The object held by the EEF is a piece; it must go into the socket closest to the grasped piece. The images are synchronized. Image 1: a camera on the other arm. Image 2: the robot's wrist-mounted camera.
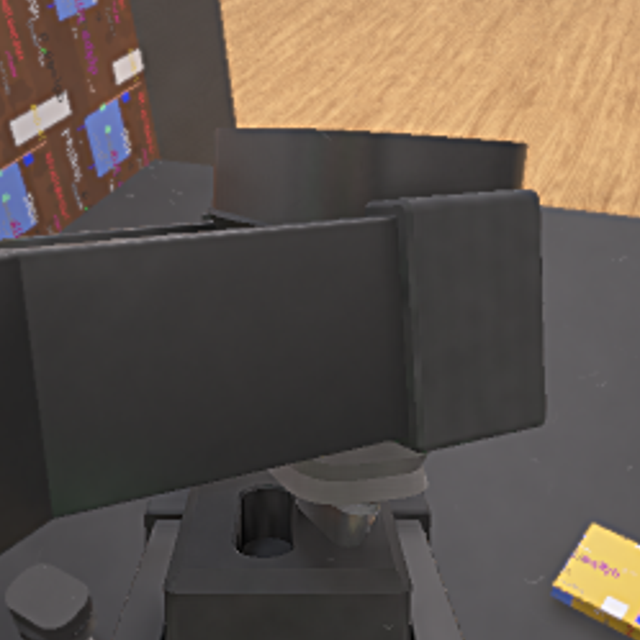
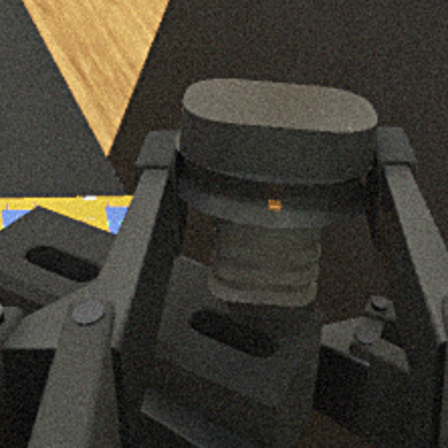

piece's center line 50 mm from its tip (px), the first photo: [356, 167]
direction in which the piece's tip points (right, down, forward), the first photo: [-0.06, 0.97, 0.22]
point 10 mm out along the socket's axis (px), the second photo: [236, 295]
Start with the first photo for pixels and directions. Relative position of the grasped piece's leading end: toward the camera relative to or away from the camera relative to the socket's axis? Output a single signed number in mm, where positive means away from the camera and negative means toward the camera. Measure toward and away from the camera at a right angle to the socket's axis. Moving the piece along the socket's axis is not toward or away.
-2
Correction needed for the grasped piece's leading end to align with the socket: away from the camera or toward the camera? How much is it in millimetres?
away, 2 mm
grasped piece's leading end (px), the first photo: [329, 523]
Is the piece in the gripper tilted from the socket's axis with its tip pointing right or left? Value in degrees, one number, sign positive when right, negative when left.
-3
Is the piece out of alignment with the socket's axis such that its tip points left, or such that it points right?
left
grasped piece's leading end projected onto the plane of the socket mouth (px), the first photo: [328, 525]
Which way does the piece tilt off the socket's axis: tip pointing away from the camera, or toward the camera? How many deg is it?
toward, 1 degree
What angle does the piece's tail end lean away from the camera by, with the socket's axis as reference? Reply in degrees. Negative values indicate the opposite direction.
1
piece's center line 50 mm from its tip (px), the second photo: [278, 119]
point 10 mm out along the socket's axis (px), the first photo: [265, 453]
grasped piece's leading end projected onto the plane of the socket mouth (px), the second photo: [258, 311]
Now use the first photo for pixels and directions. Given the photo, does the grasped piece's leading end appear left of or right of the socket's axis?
right
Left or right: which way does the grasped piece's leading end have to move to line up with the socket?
left
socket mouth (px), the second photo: [233, 331]
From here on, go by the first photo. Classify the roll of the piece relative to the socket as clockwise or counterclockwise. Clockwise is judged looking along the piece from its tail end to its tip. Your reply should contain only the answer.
counterclockwise
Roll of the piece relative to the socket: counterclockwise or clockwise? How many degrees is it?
counterclockwise, 24 degrees
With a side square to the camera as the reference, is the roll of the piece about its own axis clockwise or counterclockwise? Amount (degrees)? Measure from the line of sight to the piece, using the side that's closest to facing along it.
counterclockwise, 29 degrees
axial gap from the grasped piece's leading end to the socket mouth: 0 mm
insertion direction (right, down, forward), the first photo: [0.00, 0.97, 0.23]
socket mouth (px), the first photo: [265, 517]
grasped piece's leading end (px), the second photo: [258, 310]
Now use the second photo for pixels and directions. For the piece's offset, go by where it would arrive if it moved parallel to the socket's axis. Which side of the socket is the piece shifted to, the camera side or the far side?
The far side, 7 mm.
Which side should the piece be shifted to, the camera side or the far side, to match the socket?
The camera side, 7 mm.
